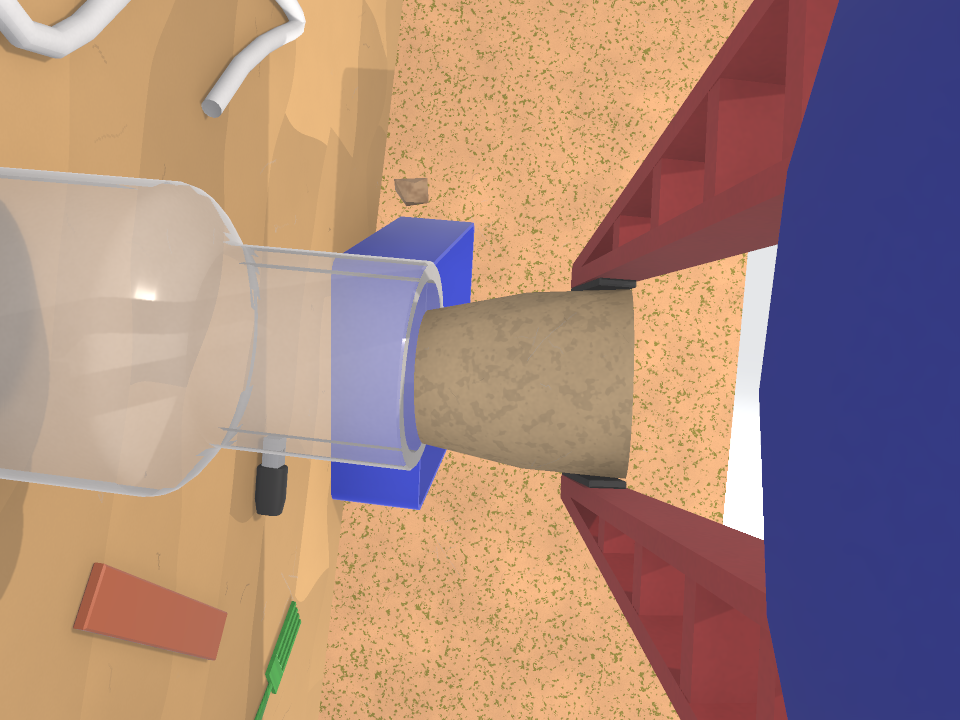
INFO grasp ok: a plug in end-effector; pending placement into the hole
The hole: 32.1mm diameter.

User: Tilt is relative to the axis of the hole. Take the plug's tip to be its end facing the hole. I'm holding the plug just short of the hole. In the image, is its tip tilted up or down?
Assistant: Down

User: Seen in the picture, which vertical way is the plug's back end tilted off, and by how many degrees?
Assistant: Up, 4°

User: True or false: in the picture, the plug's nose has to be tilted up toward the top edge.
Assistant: True

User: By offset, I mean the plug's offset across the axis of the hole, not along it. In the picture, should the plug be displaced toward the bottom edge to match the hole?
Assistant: No

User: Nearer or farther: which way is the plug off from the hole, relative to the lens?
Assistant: Nearer

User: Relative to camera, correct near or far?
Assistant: Far
